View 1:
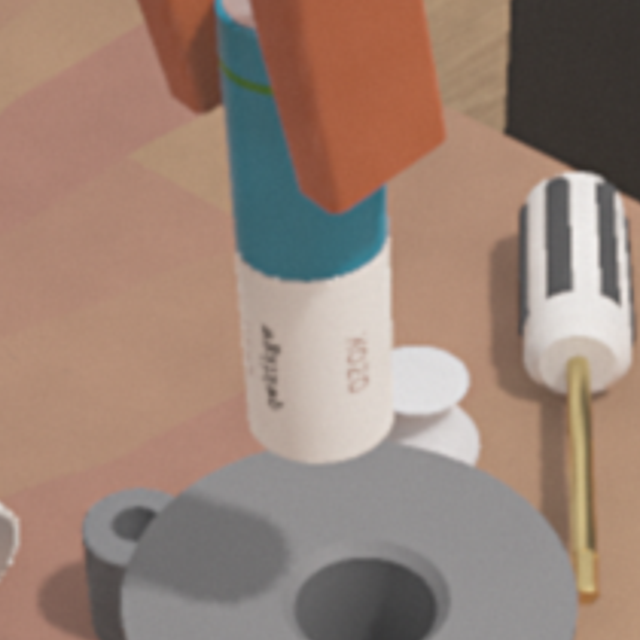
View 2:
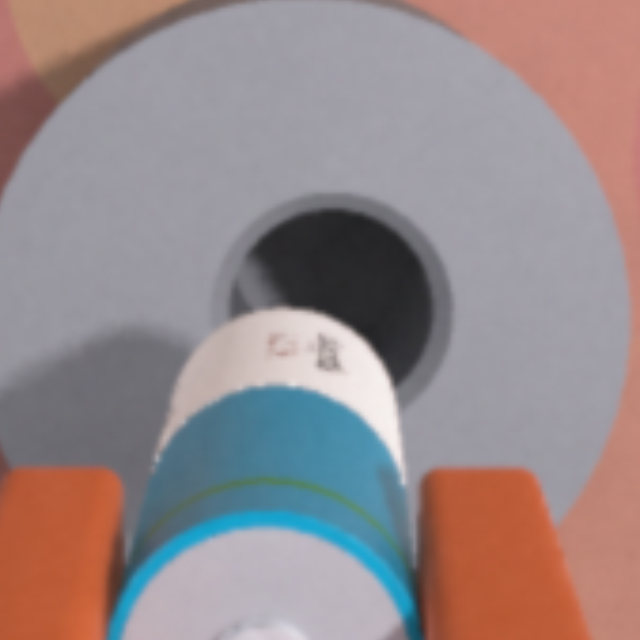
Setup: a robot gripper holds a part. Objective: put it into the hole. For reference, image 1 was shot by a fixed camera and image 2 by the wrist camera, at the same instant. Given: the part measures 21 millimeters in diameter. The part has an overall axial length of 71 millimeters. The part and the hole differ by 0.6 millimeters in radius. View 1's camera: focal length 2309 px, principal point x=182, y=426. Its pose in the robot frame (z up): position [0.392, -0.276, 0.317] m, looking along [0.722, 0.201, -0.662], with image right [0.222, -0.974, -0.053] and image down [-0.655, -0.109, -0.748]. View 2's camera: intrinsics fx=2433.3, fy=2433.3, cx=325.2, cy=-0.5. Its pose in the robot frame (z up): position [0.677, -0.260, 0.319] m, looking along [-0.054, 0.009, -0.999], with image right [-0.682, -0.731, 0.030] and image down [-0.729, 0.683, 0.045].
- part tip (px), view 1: x=321, y=416
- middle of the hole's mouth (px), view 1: x=365, y=598
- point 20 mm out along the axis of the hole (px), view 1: x=365, y=504
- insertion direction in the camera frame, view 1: [0.05, 0.75, 0.66]
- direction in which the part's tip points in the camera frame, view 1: [0.08, 0.76, 0.65]
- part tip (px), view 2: x=283, y=419
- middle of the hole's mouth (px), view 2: x=332, y=313
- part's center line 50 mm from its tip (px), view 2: x=271, y=580
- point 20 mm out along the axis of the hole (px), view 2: x=338, y=348
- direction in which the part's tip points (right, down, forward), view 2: [0.00, -0.06, 1.00]
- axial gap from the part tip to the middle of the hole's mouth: 35.5 mm
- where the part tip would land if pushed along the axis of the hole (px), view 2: x=279, y=348
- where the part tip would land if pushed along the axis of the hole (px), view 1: x=324, y=588

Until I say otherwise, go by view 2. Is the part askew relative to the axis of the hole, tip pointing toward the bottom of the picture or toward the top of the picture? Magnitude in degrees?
up, 1°

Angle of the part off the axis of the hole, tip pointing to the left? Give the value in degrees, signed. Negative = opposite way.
-2

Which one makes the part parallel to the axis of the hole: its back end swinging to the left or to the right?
right

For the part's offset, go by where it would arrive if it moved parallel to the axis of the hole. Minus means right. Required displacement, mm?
-5.7 mm

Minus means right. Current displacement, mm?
5.7 mm

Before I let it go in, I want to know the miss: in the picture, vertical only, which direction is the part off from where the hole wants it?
Down

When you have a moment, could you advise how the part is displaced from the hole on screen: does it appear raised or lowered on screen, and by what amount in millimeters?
Lowered, 3.7 mm
